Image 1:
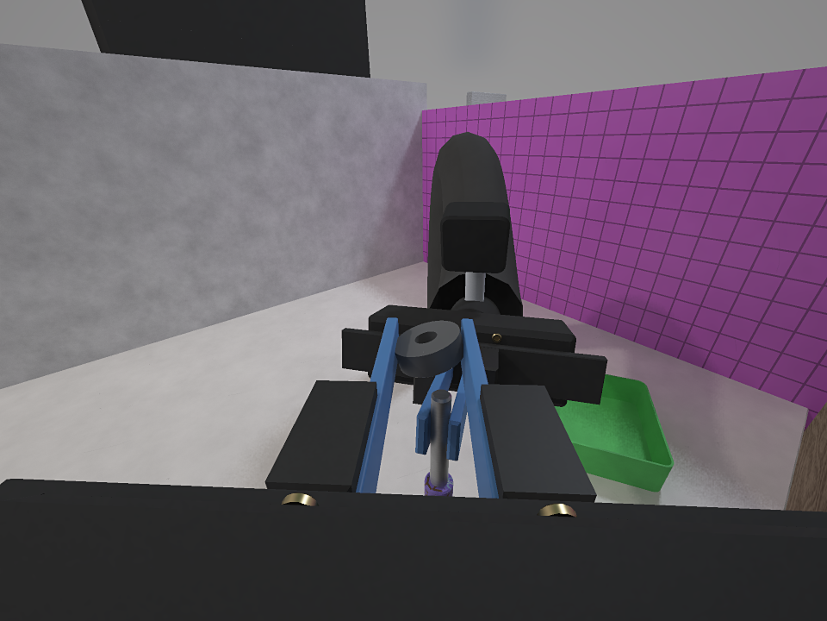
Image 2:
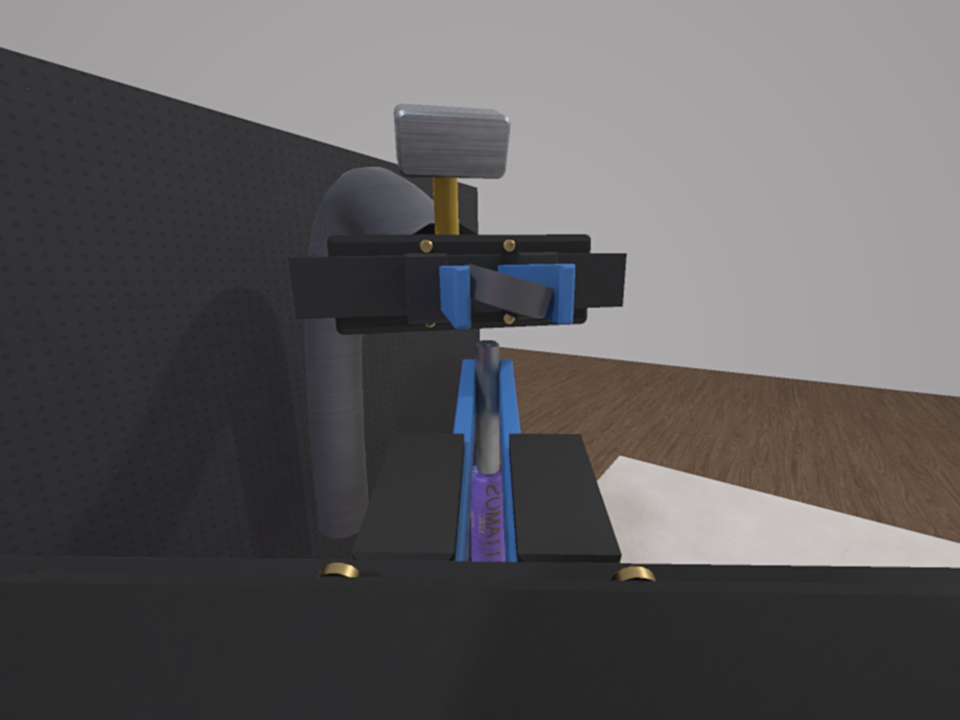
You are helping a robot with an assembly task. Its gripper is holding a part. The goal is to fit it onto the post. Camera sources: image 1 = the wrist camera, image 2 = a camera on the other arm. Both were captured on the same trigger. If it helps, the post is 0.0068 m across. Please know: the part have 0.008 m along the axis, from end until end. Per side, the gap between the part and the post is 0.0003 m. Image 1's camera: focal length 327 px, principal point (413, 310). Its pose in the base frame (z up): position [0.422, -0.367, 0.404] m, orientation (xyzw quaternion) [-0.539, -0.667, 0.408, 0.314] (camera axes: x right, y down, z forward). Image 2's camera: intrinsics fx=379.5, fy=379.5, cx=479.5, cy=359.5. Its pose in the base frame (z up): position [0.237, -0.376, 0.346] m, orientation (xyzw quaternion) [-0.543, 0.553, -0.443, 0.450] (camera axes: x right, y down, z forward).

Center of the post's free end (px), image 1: (441, 394)
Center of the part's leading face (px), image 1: (432, 357)
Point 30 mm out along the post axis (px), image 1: (443, 310)
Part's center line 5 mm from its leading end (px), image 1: (428, 344)
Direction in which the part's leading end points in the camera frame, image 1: [0.29, 0.89, 0.36]
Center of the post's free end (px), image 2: (487, 341)
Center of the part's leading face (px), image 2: (502, 305)
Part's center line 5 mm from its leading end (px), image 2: (508, 286)
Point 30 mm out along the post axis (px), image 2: (486, 227)
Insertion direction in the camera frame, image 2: [0.01, 0.96, 0.27]
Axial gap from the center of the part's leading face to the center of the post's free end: 11 mm
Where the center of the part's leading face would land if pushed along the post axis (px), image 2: (502, 345)
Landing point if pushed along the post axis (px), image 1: (432, 383)
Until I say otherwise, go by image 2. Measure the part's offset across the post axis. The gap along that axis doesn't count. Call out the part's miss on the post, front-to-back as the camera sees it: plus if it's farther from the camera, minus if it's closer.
-5 mm
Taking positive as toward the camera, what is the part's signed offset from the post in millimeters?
+5 mm
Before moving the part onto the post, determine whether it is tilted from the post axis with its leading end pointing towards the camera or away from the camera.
Towards
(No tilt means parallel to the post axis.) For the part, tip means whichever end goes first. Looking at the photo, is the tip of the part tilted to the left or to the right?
To the left.
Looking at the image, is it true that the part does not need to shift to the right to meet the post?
Yes
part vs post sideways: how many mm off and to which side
4 mm, right
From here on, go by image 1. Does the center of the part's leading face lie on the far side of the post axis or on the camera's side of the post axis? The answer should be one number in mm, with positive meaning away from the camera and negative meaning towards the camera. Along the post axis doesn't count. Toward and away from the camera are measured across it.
5
